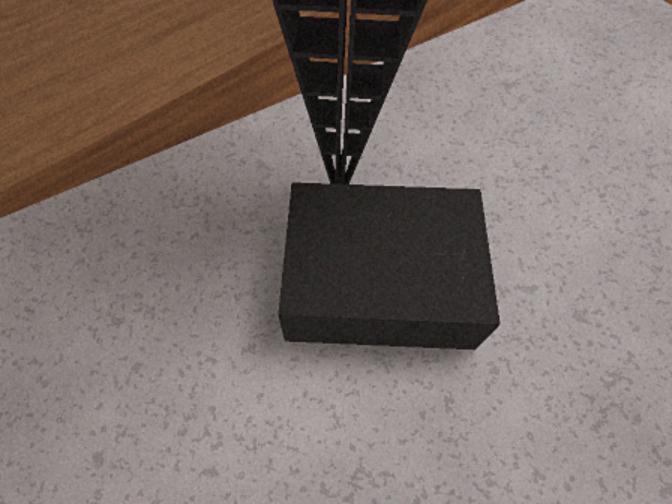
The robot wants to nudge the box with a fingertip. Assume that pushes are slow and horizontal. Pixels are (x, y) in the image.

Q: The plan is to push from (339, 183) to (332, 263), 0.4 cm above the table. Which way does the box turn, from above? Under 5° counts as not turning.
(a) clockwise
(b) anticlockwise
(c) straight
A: b

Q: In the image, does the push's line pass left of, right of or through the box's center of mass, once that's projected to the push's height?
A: Left of it

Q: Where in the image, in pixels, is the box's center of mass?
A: (382, 265)
